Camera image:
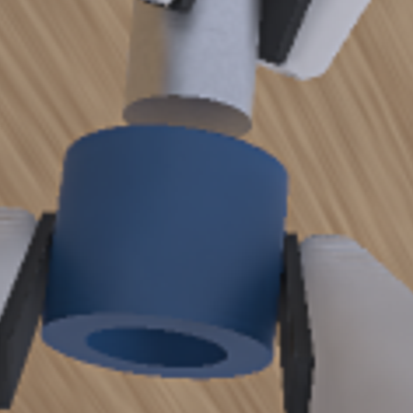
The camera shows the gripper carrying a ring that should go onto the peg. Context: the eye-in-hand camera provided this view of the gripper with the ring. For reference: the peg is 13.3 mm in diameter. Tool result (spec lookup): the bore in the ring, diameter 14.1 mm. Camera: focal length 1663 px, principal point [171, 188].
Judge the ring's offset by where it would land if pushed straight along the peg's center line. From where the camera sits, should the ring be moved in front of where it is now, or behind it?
in front
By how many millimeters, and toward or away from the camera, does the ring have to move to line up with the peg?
2.1 mm toward the camera.
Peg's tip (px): [187, 120]
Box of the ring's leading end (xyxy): [65, 123, 289, 207]
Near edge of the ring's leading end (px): [180, 124]
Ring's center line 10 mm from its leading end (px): [166, 260]
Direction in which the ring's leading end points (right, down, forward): [0.11, -0.93, 0.35]
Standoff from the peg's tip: 4.5 mm
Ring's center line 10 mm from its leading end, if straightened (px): [168, 261]
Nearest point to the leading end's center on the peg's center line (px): [183, 161]
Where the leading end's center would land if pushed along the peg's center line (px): [180, 127]
